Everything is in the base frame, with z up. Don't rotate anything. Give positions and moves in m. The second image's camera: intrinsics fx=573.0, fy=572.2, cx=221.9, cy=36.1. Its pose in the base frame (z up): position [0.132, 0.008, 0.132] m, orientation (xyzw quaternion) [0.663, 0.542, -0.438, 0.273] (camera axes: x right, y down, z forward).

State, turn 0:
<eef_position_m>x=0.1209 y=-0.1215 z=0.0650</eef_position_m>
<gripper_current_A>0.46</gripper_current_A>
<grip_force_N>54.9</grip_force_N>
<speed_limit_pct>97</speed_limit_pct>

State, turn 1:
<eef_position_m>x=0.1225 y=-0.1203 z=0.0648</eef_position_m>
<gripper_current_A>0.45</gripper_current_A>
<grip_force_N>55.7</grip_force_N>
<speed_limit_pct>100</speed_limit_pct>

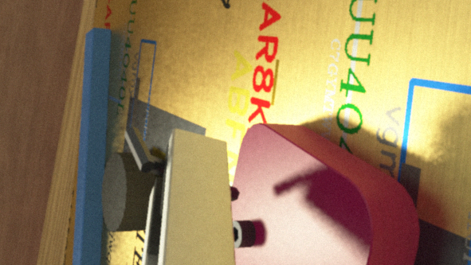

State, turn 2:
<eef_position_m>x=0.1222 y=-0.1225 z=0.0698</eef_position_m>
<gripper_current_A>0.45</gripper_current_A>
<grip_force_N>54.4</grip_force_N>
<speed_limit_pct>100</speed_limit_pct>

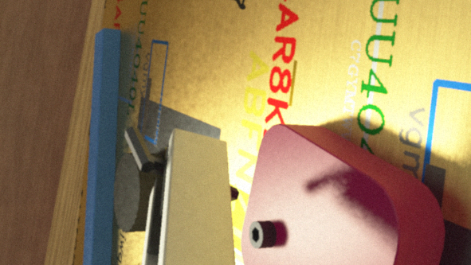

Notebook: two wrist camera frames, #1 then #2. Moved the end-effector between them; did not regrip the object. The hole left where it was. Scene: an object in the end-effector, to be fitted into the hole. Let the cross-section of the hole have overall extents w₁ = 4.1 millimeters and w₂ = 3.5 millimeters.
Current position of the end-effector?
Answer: x=0.1222 y=-0.1225 z=0.0698

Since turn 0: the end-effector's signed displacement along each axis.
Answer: x=0.0013 y=-0.0010 z=0.0048
